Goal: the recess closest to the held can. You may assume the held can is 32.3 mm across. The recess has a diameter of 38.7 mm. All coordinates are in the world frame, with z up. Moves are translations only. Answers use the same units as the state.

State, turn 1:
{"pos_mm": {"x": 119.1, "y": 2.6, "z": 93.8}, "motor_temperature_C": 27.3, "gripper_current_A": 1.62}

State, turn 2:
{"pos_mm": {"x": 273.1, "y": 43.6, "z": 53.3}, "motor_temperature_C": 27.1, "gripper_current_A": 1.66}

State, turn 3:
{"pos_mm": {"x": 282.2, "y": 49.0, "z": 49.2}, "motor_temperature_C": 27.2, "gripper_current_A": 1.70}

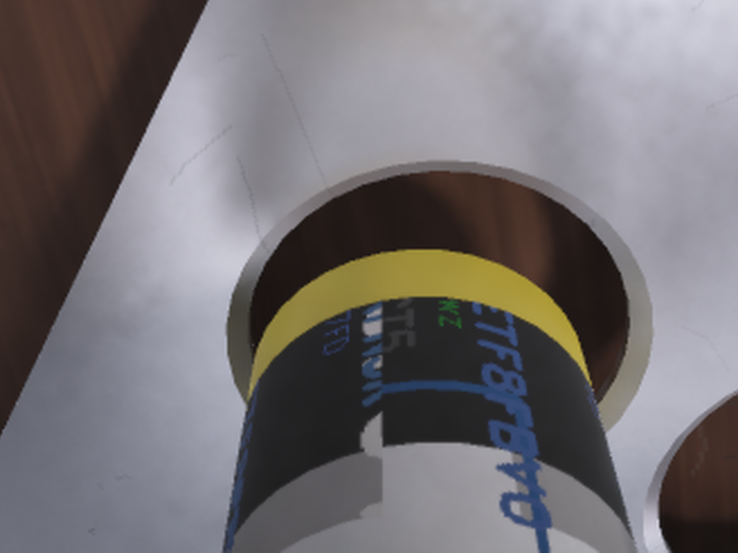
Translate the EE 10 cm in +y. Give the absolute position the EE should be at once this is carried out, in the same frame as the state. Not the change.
{"x": 282.2, "y": 149.0, "z": 49.2}
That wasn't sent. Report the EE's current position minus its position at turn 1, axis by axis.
{"x": 163.1, "y": 46.4, "z": -44.6}
